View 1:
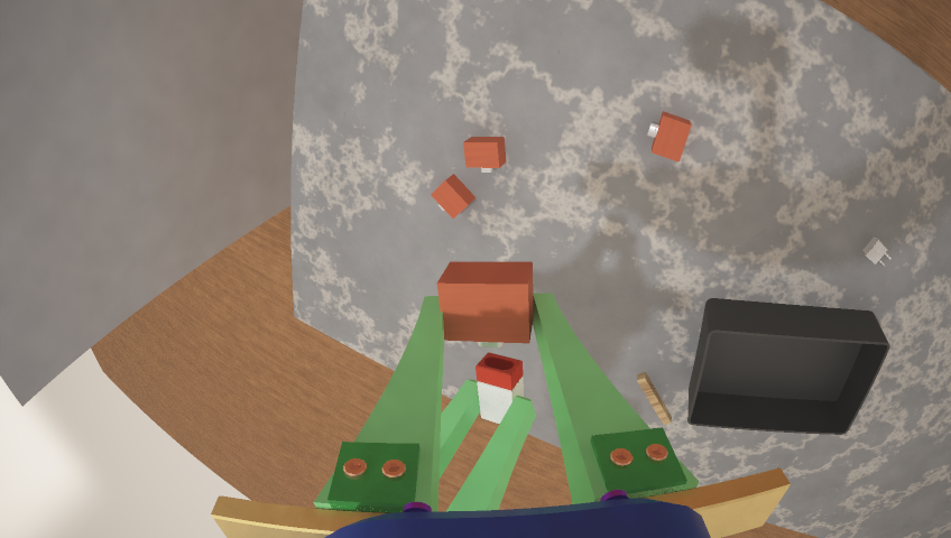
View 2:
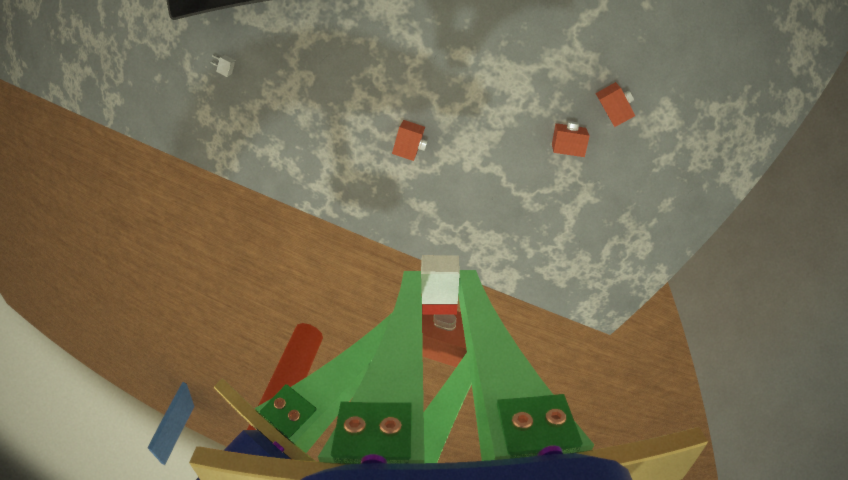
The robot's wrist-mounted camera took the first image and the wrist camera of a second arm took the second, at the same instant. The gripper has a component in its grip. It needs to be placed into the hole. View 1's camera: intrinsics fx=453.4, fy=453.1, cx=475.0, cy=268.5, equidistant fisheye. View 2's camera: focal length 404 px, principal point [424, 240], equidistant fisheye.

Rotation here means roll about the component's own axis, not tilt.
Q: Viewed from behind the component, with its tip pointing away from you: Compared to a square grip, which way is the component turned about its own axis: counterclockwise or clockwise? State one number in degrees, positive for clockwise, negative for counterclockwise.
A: 12.6
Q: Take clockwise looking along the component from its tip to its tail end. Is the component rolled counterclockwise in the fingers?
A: yes
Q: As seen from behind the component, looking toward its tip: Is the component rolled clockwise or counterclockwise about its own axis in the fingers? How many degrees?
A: clockwise, 12.6°
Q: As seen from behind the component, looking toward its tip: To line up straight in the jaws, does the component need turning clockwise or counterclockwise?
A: counterclockwise
